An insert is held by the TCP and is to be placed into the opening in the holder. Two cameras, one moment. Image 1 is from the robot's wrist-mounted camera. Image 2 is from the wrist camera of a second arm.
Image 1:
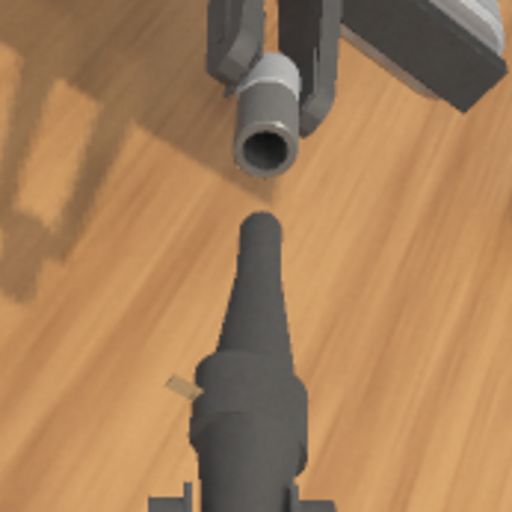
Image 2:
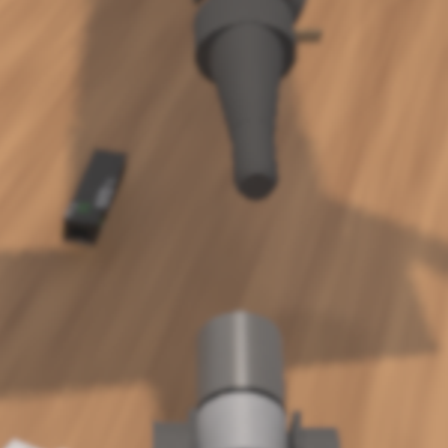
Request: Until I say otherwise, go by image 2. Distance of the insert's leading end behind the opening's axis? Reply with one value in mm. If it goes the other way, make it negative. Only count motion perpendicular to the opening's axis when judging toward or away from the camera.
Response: -4
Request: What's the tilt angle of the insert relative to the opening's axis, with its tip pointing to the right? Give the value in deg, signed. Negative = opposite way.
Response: 1
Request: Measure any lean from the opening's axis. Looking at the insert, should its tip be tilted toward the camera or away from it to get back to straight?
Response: away
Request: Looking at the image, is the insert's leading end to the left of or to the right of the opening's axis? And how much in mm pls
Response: 3 mm right
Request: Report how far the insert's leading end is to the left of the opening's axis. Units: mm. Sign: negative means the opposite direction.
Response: -3
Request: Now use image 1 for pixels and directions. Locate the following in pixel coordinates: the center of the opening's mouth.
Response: x=265, y=151
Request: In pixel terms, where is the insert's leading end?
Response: x=261, y=223
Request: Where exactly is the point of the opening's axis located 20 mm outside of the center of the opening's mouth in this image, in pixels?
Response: x=261, y=222
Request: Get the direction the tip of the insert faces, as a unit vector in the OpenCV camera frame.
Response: [0.10, -0.79, 0.61]
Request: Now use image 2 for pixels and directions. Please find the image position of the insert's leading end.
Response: x=256, y=187
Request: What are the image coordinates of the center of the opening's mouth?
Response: x=238, y=340
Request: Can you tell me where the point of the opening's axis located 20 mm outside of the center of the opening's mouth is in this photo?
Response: x=235, y=239
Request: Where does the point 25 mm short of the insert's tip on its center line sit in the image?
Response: x=248, y=90
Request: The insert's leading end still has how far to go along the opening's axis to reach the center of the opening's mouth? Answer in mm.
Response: 27 mm
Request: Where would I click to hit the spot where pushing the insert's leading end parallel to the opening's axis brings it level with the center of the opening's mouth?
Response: x=262, y=320
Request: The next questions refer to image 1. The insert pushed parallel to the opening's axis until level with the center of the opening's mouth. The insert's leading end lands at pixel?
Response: x=266, y=126
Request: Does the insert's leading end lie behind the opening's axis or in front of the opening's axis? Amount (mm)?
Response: 5 mm in front
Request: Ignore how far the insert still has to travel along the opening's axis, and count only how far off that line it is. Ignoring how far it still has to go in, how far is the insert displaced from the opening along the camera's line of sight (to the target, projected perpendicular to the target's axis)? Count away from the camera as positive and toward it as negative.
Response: -5 mm
